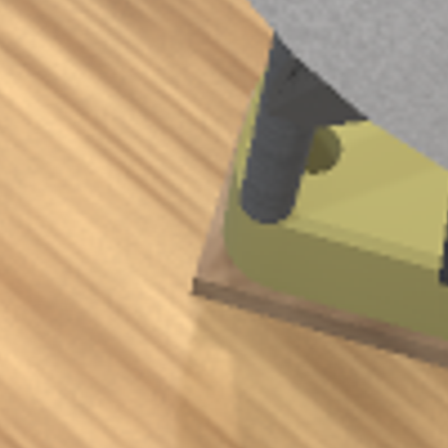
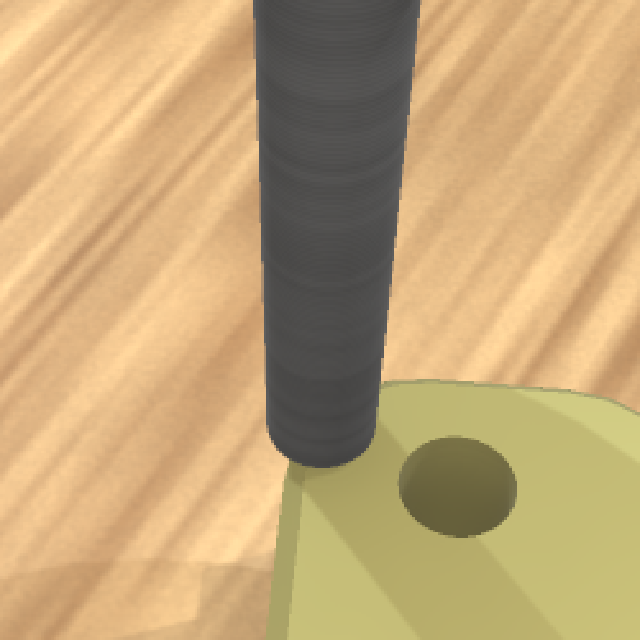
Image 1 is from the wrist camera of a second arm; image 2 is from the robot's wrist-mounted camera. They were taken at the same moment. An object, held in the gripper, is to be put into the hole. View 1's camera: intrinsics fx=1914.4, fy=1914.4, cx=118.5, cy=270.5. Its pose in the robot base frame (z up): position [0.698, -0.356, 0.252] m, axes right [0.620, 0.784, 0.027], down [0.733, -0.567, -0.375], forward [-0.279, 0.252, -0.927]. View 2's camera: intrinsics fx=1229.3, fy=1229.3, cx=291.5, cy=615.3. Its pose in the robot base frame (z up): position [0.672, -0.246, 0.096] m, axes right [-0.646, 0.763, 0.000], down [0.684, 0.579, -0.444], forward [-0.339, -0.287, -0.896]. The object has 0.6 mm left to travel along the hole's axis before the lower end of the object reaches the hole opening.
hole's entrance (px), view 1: [312, 147]
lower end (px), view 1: [267, 198]
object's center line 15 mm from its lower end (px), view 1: [279, 147]
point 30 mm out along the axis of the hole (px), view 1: [343, 33]
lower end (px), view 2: [321, 422]
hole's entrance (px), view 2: [457, 485]
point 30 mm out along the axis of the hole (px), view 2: [543, 101]
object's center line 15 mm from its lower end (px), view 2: [327, 260]
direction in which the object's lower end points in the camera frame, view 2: [0.00, 0.44, 0.90]
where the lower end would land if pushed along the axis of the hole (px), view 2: [321, 428]
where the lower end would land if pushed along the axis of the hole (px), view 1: [267, 200]
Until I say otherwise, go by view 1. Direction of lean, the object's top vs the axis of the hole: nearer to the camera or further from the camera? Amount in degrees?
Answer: 0°
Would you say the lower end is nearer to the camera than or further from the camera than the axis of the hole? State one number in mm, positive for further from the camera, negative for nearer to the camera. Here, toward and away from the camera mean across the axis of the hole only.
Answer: -9
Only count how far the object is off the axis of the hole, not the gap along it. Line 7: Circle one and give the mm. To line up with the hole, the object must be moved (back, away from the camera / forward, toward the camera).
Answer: Back, away from the camera, 9 mm
